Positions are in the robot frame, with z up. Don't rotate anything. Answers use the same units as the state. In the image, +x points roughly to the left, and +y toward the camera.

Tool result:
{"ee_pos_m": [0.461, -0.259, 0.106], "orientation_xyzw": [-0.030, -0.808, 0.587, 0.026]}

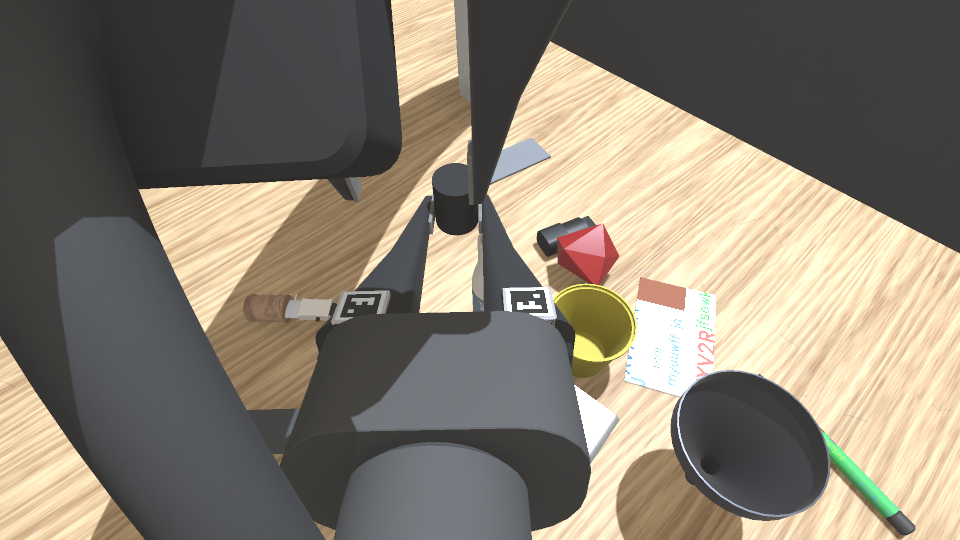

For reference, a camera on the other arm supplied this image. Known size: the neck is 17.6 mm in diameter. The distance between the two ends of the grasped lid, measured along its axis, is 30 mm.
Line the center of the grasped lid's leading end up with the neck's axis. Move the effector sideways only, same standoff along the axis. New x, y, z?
[0.443, -0.245, 0.106]

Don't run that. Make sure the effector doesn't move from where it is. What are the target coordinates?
[0.461, -0.259, 0.106]
